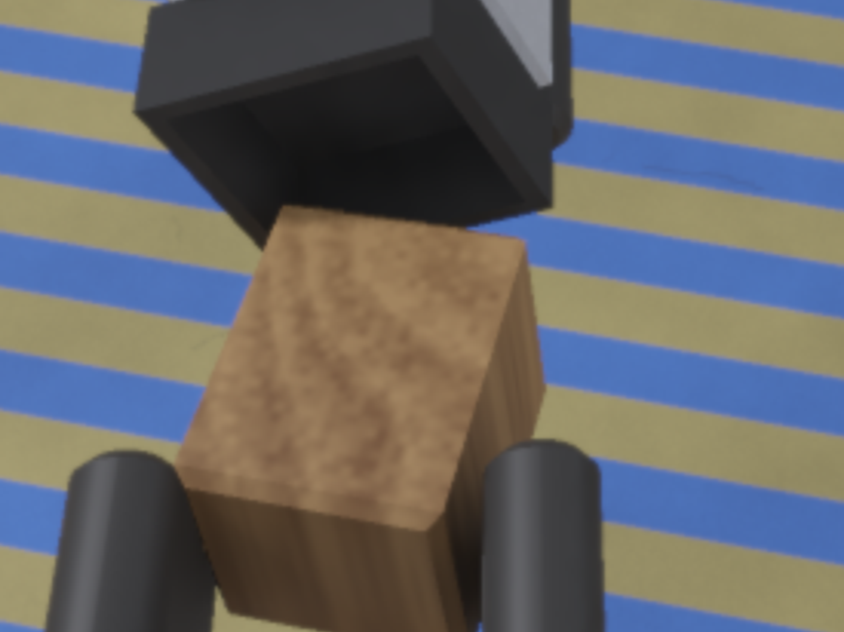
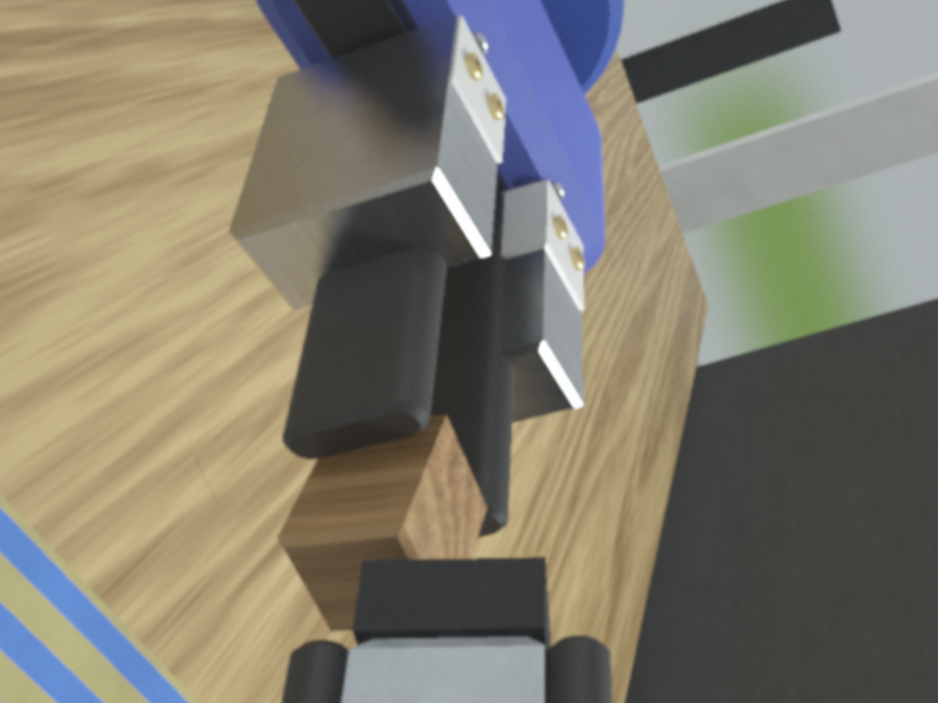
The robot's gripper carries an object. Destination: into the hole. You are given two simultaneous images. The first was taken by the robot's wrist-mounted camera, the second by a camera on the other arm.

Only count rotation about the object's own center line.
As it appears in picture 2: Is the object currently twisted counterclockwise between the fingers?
no

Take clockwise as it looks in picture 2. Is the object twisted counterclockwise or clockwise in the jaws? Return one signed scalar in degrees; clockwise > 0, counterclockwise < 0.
3.2

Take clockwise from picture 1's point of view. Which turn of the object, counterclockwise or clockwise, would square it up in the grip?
clockwise

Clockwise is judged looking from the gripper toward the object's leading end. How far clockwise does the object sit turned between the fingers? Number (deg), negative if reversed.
-3.2
